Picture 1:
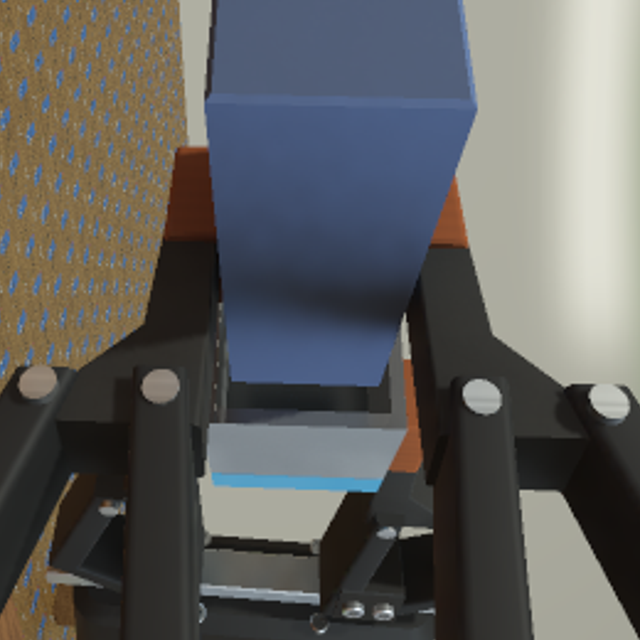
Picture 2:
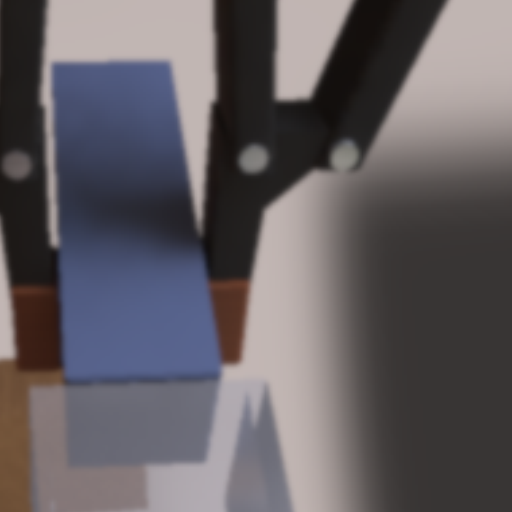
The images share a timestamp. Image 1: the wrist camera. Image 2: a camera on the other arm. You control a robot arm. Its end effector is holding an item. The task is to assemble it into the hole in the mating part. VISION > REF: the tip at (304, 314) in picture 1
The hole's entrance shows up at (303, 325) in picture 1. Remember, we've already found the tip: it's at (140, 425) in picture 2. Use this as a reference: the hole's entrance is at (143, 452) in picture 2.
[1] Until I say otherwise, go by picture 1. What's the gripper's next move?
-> It's lined up and straight, so guide it straight in.

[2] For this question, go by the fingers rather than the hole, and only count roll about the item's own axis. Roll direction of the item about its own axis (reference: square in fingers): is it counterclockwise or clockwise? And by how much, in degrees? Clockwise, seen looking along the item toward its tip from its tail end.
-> 0°
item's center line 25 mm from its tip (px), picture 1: (310, 257)
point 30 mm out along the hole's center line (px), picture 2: (130, 322)
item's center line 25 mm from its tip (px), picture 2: (130, 319)
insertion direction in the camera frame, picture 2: [0.06, 0.81, -0.58]
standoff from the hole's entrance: 5.7 mm
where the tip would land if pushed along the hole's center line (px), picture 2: (143, 452)
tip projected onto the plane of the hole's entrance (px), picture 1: (303, 325)

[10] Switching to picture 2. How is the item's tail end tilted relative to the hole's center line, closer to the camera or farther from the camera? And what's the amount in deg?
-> 0°
